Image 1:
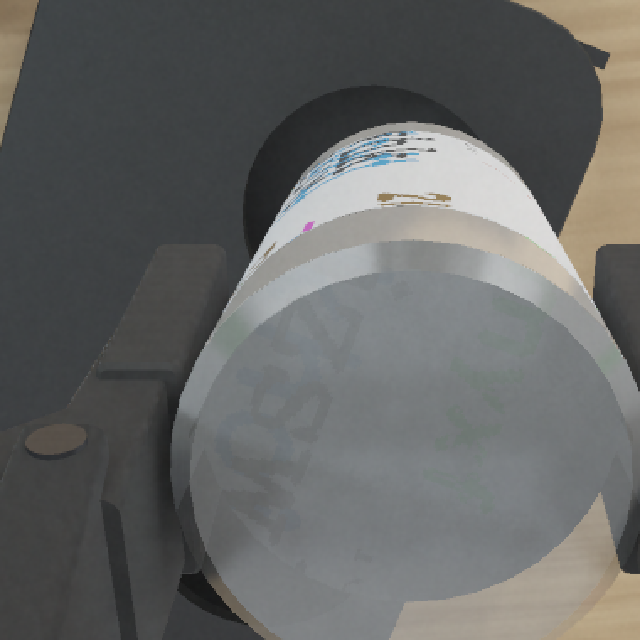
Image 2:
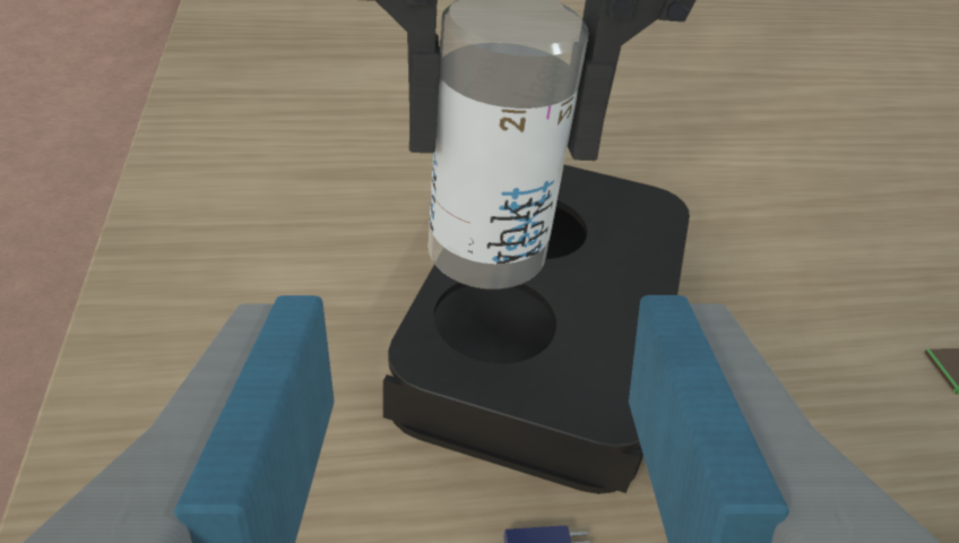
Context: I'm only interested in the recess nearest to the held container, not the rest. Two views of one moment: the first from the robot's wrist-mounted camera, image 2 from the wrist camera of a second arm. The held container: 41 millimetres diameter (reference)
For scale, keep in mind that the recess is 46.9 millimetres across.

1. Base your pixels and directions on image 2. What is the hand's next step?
Shift the held container 6 mm to the right. Then slide it straight in.
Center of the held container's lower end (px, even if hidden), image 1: (410, 257)
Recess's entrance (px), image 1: (373, 220)
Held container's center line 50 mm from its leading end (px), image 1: (410, 357)
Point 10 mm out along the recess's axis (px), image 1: (372, 231)
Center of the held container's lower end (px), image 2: (486, 253)
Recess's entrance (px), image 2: (495, 317)
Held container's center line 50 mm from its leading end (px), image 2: (502, 128)
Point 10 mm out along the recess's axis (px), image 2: (498, 298)
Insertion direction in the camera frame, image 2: [-0.09, 0.75, 0.65]
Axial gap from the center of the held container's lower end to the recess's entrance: 32 mm
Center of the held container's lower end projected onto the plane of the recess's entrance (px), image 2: (478, 318)
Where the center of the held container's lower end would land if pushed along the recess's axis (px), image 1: (410, 217)
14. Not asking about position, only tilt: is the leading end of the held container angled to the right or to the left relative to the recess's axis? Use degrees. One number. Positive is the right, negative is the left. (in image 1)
0.0
